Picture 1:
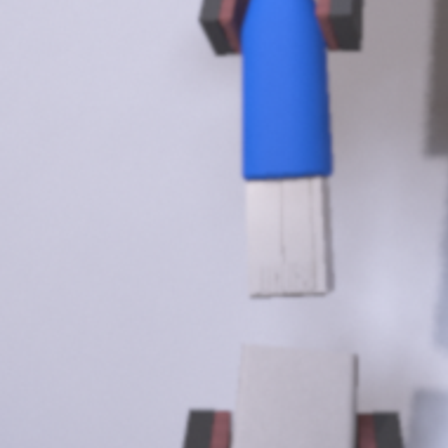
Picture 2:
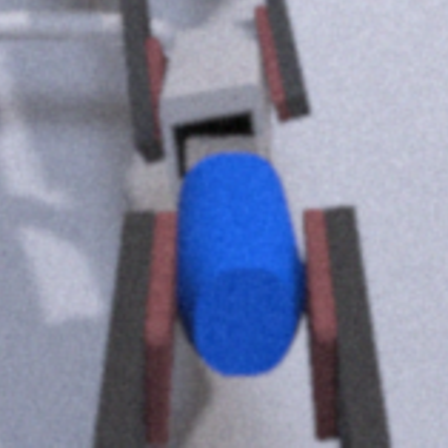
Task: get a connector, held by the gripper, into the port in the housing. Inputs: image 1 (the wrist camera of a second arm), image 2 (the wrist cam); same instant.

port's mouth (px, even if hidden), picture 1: [302, 352]
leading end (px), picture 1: [292, 295]
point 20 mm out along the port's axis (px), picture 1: [312, 193]
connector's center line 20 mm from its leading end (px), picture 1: [287, 143]
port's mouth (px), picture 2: [215, 144]
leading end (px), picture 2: [226, 164]
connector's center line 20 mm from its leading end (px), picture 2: [233, 223]
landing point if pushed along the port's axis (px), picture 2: [228, 138]
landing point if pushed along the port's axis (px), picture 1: [287, 350]
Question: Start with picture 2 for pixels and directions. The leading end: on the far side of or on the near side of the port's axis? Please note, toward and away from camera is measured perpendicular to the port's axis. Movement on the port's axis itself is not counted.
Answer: near side
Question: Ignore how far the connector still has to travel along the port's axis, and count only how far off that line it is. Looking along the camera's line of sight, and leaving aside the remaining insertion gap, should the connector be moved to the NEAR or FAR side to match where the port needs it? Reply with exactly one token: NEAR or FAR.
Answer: FAR
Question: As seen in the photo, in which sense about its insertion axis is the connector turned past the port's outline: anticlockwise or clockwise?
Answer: clockwise
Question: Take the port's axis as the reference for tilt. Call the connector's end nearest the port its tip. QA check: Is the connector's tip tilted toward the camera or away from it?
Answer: The tip is tilted 11° away from the camera.
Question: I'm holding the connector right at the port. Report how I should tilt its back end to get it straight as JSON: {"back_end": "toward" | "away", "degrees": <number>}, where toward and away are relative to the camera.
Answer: {"back_end": "away", "degrees": 11}
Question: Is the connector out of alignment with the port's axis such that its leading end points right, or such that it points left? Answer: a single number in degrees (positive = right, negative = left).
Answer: -4
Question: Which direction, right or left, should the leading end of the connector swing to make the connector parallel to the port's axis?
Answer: right
